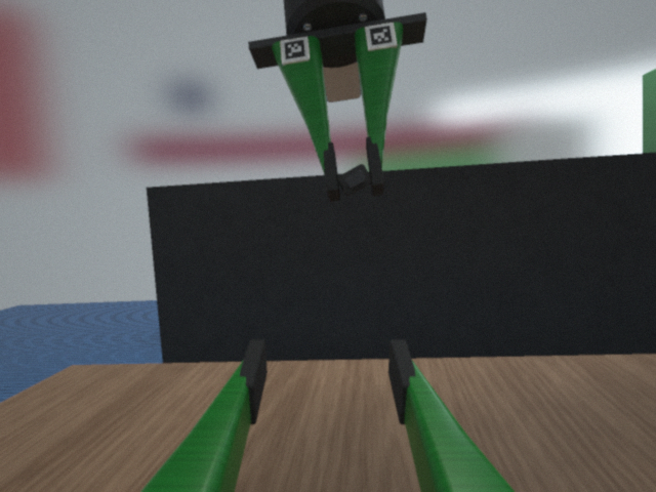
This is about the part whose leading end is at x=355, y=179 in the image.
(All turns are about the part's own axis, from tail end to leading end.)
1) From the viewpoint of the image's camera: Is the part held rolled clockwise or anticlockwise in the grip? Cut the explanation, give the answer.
Anticlockwise

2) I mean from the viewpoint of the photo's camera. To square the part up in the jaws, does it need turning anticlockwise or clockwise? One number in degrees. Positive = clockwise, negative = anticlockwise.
21

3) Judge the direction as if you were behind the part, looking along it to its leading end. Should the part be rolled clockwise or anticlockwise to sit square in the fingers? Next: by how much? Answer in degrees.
Anticlockwise, 21°

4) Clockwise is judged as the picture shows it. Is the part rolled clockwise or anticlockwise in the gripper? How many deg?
Anticlockwise, 21°
